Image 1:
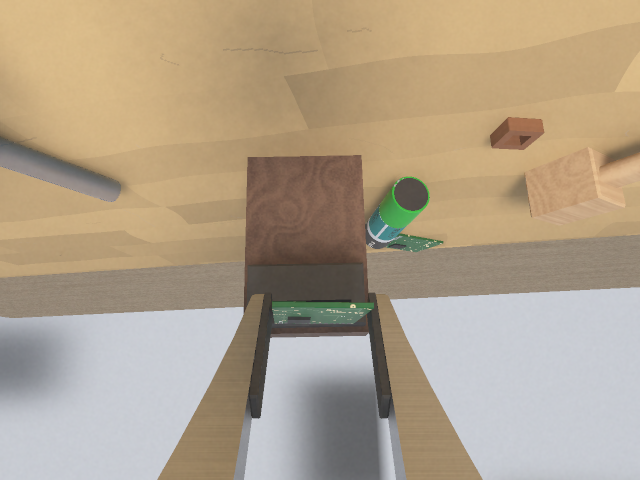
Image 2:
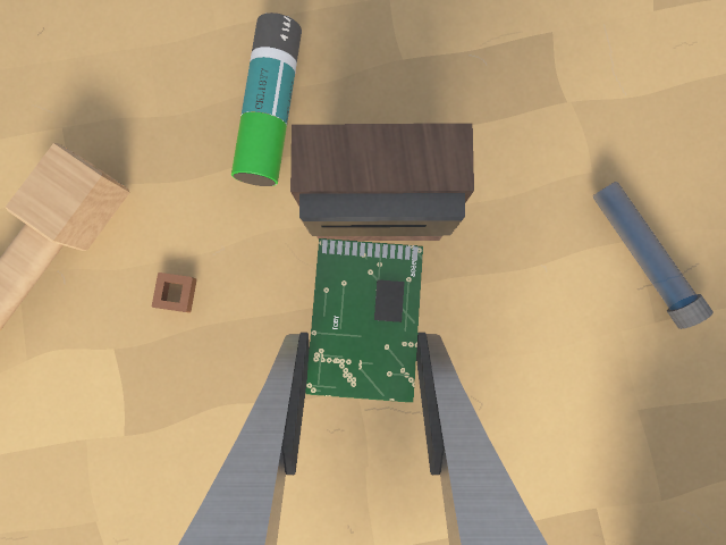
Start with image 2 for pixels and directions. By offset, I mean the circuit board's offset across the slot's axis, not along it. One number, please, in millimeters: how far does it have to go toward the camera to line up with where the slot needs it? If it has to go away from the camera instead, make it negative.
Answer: -6.9 mm

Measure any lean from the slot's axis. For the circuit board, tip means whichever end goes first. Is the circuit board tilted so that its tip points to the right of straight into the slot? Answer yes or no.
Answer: yes

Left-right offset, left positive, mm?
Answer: 0.7 mm

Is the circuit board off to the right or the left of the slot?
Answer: It's off to the left.

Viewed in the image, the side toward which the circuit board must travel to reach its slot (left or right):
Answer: Right
